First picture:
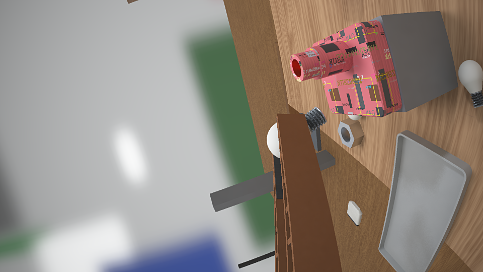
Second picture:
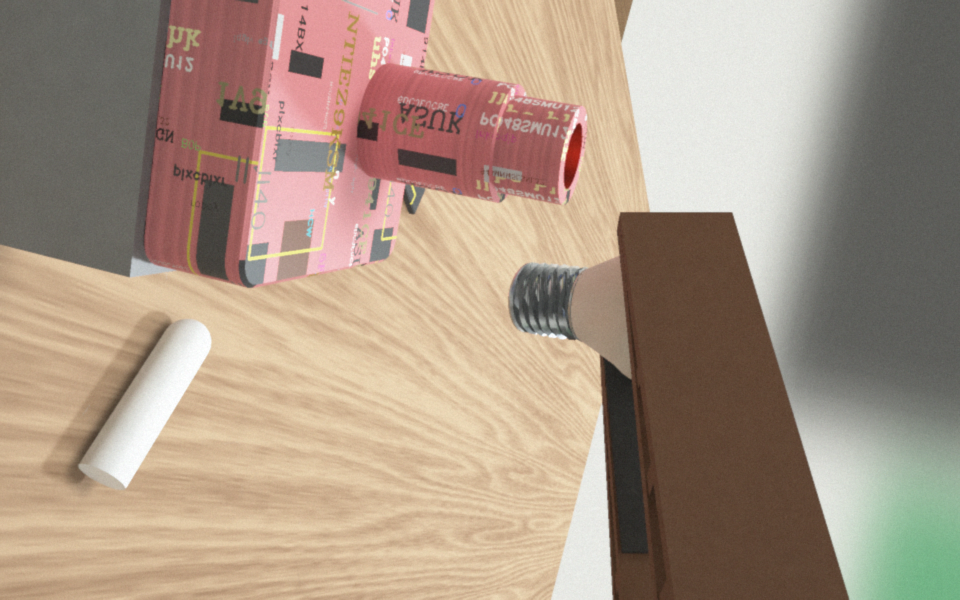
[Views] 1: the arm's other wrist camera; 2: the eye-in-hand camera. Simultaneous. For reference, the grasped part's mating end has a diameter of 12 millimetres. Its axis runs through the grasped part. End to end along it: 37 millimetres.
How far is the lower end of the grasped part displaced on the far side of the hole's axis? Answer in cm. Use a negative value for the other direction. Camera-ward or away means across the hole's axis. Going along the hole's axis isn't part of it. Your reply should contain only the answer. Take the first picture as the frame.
-2.11
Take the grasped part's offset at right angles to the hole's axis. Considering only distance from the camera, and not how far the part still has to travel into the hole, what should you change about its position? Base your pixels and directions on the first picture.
Move it farther from the camera
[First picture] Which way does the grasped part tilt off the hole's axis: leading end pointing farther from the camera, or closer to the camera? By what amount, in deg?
Closer, 10°
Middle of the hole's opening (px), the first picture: (296, 68)
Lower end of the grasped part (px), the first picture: (321, 114)
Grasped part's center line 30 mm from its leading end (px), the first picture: (280, 143)
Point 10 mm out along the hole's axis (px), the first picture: (283, 71)
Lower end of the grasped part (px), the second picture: (526, 297)
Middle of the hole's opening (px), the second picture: (573, 156)
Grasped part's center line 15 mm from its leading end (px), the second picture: (607, 306)
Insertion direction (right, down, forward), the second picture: [-0.94, -0.22, 0.27]
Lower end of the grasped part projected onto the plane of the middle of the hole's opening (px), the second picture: (506, 292)
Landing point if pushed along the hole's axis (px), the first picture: (325, 112)
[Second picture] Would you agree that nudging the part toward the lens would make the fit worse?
Yes
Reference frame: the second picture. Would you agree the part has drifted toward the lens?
Yes
